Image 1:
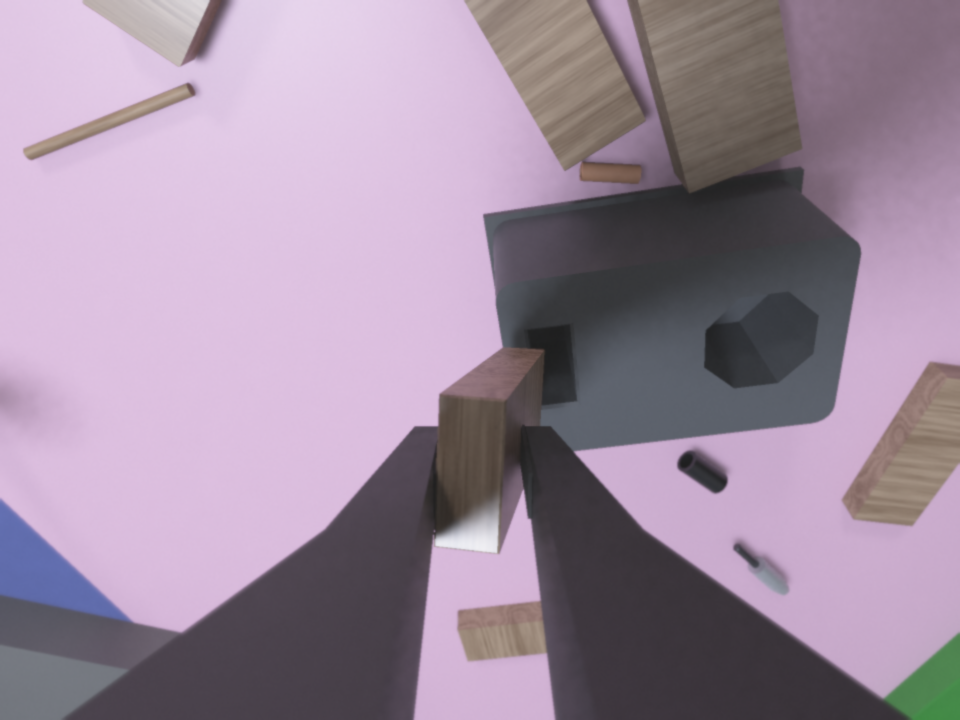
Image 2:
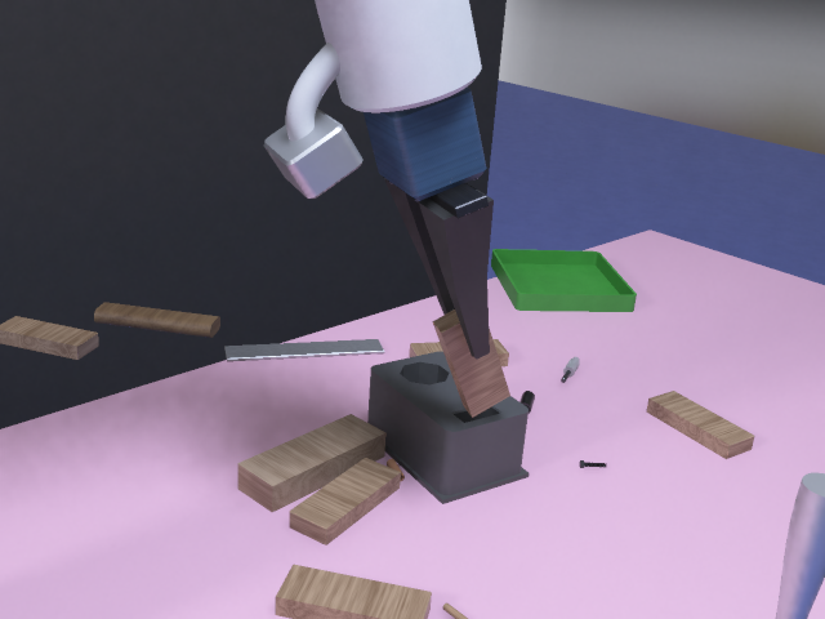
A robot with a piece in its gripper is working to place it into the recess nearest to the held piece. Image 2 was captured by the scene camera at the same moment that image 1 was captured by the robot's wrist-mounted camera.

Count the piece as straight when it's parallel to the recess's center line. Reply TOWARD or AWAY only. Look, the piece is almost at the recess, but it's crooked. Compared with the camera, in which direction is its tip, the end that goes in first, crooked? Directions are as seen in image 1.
AWAY
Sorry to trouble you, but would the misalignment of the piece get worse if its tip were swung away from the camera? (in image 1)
Yes
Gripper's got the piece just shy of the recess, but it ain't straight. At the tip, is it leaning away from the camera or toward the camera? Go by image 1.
Away
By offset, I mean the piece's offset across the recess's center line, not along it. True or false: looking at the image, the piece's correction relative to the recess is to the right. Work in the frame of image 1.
True
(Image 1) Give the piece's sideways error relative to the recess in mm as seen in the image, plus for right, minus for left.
-10.4 mm
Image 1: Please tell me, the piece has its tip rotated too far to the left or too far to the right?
Too far to the right.
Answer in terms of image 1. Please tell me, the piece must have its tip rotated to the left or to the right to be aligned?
To the left.
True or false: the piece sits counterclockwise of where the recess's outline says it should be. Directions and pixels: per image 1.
False.
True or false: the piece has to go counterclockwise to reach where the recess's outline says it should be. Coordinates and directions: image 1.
True.
